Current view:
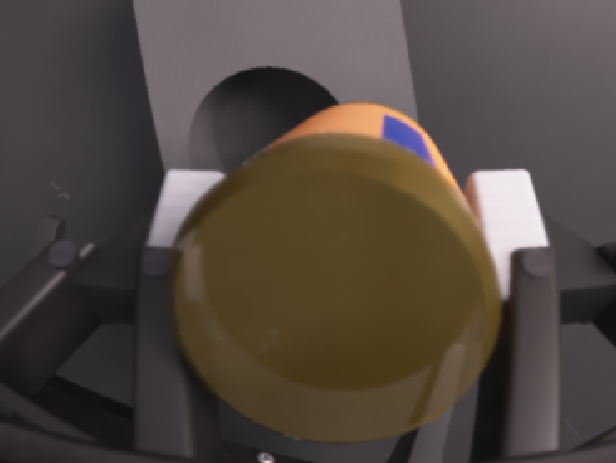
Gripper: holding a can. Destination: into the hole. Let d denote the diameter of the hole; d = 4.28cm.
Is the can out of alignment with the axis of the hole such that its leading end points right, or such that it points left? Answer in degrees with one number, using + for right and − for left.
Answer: 4
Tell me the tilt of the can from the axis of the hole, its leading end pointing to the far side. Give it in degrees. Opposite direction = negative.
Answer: 3
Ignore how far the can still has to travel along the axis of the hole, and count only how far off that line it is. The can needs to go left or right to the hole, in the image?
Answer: Left
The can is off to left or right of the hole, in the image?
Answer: Right
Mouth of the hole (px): [269, 152]
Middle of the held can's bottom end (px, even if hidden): [361, 180]
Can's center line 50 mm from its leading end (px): [342, 255]
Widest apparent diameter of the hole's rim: 170 px
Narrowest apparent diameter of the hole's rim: 161 px
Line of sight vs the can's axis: 13°
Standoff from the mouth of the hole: 8.5 mm
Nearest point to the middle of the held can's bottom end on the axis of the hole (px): [264, 161]
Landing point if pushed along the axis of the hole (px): [360, 170]
